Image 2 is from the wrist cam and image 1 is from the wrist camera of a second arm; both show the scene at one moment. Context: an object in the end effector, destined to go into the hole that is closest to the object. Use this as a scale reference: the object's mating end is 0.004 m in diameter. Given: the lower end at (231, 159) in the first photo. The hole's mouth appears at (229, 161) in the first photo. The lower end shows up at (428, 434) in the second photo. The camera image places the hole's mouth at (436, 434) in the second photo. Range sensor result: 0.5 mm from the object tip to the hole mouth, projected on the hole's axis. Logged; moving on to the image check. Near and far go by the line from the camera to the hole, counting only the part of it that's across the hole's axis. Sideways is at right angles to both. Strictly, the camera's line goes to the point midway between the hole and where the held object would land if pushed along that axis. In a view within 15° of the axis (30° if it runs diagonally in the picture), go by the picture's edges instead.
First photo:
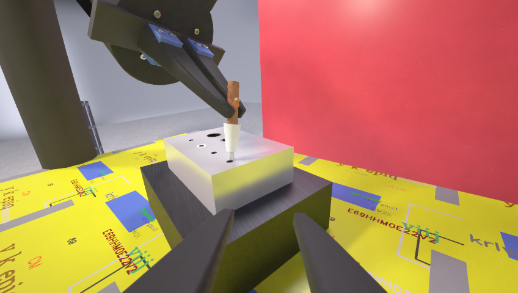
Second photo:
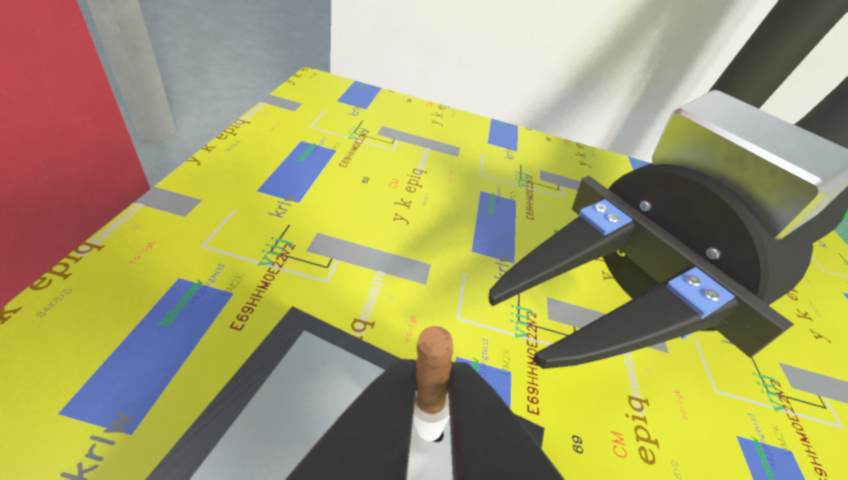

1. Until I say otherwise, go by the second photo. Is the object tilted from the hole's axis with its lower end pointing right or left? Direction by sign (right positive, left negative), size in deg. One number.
9
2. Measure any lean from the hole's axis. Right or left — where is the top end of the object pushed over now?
It is pushed over to the left.
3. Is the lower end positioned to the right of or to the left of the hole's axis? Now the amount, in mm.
left, 2 mm
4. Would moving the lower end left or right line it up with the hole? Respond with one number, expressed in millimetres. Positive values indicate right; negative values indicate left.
2
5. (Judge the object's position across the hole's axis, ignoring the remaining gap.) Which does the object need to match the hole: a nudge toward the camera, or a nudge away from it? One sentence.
It needs a nudge away from the camera.
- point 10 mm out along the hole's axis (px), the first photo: (228, 147)
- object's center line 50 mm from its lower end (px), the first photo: (233, 85)
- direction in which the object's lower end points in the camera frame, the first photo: [-0.05, 0.98, 0.18]
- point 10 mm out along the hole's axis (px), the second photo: (444, 422)
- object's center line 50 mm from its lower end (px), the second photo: (435, 346)
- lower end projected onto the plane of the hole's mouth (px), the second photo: (428, 435)
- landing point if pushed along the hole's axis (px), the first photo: (231, 160)
